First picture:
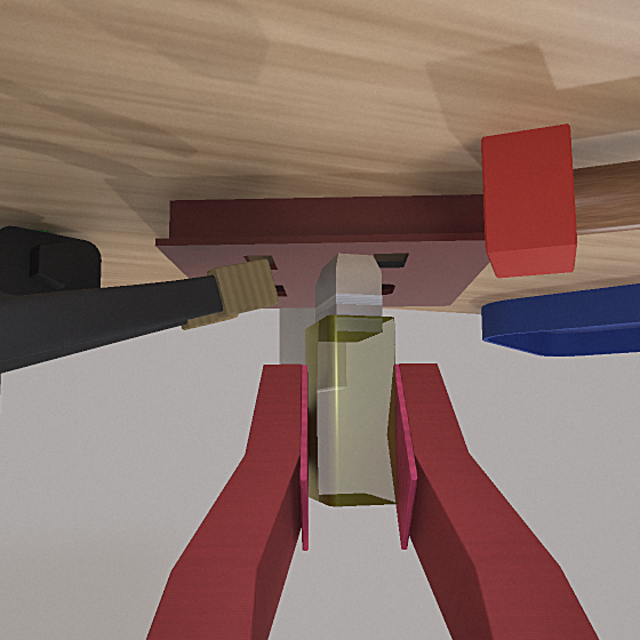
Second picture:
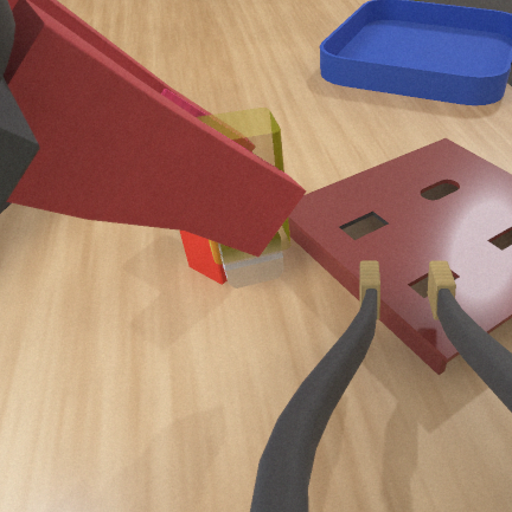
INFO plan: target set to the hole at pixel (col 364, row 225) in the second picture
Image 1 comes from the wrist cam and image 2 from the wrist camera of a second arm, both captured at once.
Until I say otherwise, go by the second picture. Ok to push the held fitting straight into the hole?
No. Roll the held fitting 17° counterclockwise, as seen from its back end. Move the held fitting 40.7 mm right and 43.6 mm farther from the camera. Then slide it straight in.
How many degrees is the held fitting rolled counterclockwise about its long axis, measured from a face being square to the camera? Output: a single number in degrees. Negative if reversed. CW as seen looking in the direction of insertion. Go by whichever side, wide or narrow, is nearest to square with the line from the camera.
7
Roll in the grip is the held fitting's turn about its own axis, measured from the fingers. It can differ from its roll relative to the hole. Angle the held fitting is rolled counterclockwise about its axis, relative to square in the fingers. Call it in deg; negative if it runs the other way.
-14
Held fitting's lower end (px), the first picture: x=346, y=262
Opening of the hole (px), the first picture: x=389, y=260
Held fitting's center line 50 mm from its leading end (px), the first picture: x=349, y=482
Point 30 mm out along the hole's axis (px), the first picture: x=391, y=353
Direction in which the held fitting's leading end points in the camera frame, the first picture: [-0.01, -0.99, 0.13]
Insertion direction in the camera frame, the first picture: [-0.01, -0.99, 0.13]
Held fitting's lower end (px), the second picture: x=254, y=275
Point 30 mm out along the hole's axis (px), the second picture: x=366, y=162
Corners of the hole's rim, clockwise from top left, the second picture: x=338, y=226, x=372, y=211, x=389, y=223, x=354, y=240
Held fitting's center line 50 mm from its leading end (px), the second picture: x=233, y=137
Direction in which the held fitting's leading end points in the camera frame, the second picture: [-0.02, 0.75, 0.66]
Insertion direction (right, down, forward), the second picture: [-0.02, 0.75, 0.66]
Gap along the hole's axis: 15.0 mm
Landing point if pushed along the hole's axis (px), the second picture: x=259, y=307
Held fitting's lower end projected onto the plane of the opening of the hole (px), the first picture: x=345, y=199
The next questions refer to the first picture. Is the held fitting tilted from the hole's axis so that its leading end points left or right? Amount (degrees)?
0°
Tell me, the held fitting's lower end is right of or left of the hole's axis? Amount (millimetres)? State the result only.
Left, 11.5 mm
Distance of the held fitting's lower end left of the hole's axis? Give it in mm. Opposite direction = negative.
11.5
